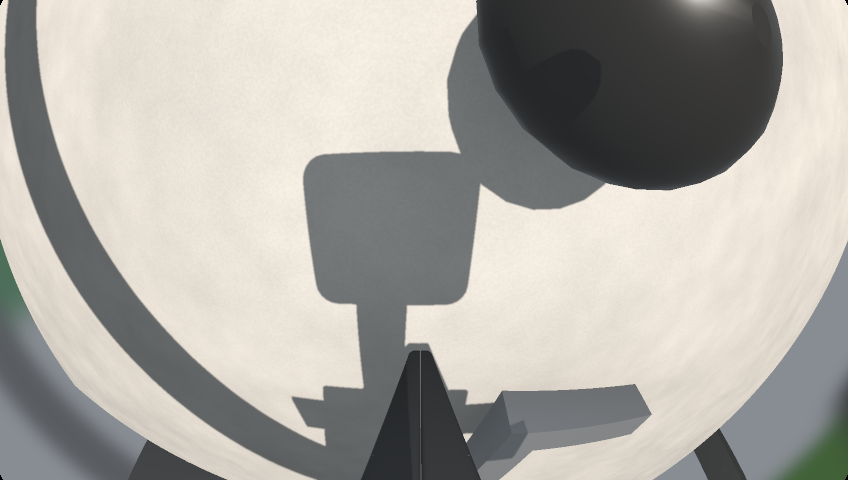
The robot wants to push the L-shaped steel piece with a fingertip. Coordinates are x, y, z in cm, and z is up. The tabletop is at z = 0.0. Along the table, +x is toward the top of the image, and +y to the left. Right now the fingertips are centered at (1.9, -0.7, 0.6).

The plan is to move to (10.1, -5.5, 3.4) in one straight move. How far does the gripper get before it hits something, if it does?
About 6.7 cm

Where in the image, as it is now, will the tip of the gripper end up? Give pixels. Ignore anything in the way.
(725, 64)
